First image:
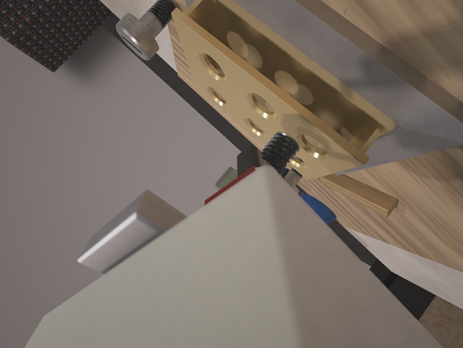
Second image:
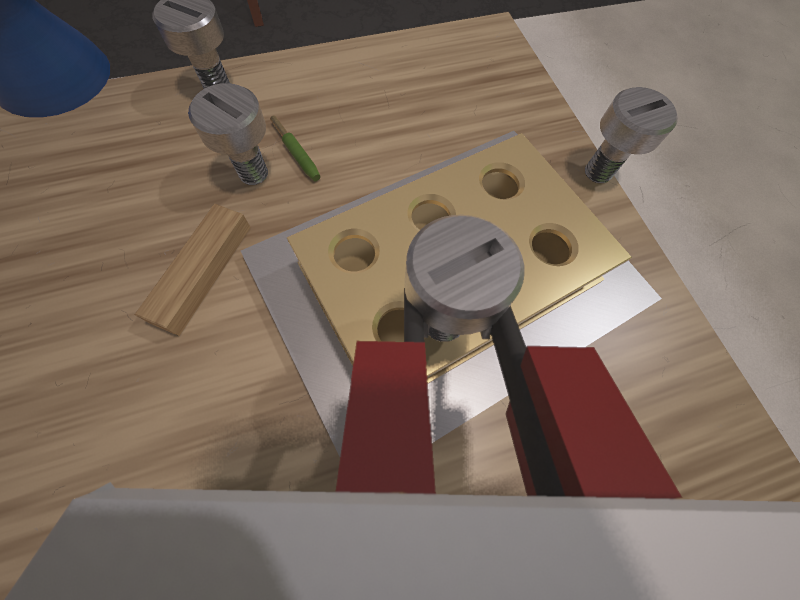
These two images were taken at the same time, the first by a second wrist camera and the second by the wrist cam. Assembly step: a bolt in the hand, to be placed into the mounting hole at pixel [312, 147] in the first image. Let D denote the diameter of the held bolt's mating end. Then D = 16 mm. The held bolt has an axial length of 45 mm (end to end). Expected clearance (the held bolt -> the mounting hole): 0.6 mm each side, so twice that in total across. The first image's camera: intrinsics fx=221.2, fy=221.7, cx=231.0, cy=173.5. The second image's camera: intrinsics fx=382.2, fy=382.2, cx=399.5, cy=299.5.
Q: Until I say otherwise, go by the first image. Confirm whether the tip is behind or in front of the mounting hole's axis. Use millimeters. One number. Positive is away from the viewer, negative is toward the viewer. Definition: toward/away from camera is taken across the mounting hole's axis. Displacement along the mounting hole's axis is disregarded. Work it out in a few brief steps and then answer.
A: The first image: tip at (288, 140), mounting hole at (312, 147)
The second image: tip at (443, 321), mounting hole at (399, 326)
Let g be the gap along the axis, d the offset away from the first image's camera, and s the offset to the right in the first image
s ≈ -12.2 mm
In the first image it looks 4.3 mm out along the axis: 0.92 g + 0.39 d + 0.02 s = 4.3
In the second image it looks 15.2 mm across the axis (right is positive): -0.65 d - 0.76 s = 15.2
Solving: g = 8.8 mm, d = -9.1 mm
Answer: -9.1
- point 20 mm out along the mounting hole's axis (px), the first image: (290, 173)
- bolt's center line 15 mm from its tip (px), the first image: (270, 161)
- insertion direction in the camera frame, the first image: [0.65, -0.76, 0.09]
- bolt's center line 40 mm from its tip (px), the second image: (463, 269)
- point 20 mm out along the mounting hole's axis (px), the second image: (402, 308)
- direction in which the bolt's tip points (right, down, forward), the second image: [-0.03, 0.40, 0.92]
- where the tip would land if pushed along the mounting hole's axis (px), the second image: (439, 329)
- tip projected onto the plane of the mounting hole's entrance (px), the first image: (298, 128)
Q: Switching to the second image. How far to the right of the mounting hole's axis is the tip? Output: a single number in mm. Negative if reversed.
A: 14.8
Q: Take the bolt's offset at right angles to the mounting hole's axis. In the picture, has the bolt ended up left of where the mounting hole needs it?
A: No
